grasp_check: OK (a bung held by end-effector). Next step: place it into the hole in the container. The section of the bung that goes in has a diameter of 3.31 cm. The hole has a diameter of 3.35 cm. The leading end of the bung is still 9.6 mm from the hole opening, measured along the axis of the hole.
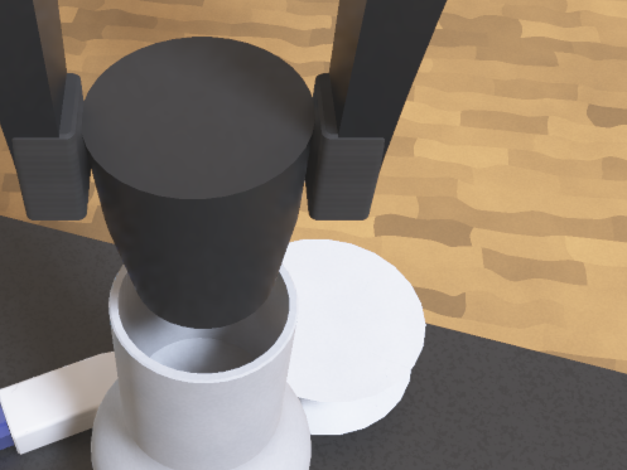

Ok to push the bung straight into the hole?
No. Tilt the bung's tail end 2° to the right, pivoting on its leading end. Then guide it straight in.
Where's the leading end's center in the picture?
(204, 269)
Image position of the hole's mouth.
(203, 300)
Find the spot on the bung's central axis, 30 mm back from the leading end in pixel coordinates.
(199, 153)
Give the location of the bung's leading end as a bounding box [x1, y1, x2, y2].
[133, 214, 276, 328]
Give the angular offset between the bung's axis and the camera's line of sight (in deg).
37°
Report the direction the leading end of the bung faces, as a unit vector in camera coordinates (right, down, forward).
[0.04, 0.57, 0.82]
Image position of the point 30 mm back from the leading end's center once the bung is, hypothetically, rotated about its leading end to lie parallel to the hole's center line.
(206, 152)
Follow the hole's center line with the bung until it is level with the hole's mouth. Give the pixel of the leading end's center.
(203, 299)
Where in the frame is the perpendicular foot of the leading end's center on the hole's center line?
(204, 269)
